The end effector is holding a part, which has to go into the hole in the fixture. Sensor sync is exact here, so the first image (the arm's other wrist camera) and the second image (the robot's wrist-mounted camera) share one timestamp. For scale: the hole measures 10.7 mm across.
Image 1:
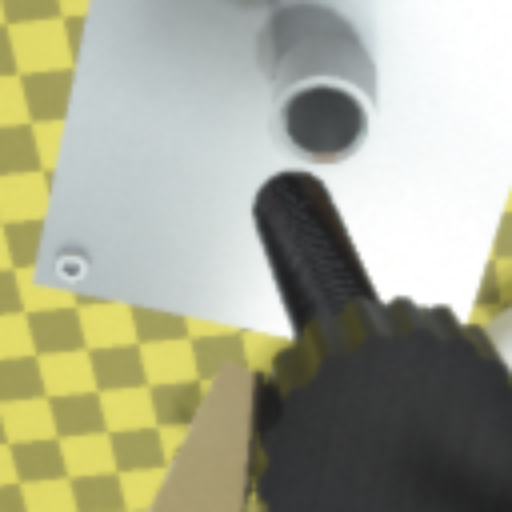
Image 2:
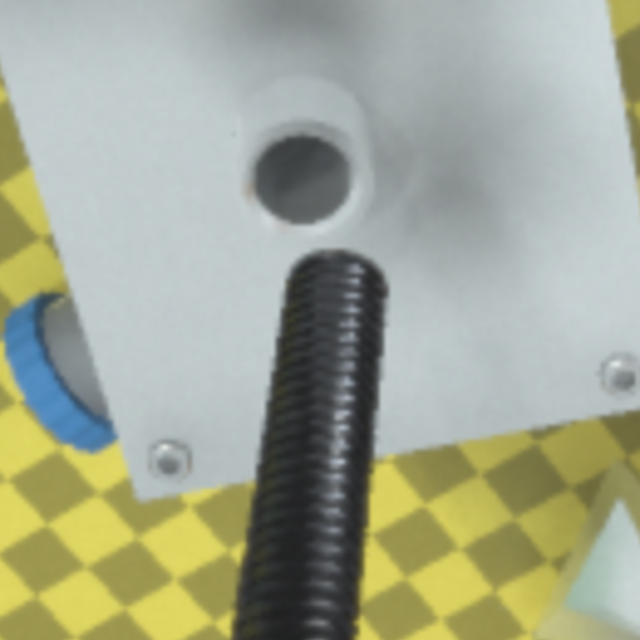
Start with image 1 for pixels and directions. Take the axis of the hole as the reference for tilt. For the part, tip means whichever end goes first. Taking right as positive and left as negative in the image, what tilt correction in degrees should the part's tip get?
12°
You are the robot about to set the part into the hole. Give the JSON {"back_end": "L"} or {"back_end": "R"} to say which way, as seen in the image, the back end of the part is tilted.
{"back_end": "R"}
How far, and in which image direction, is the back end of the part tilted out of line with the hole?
12° to the right
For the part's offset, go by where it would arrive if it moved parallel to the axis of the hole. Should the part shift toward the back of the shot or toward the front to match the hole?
Toward the back
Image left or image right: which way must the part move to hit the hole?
Image right
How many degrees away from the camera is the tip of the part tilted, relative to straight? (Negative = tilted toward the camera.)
13°
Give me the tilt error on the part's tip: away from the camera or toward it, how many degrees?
Away from the camera, 13°
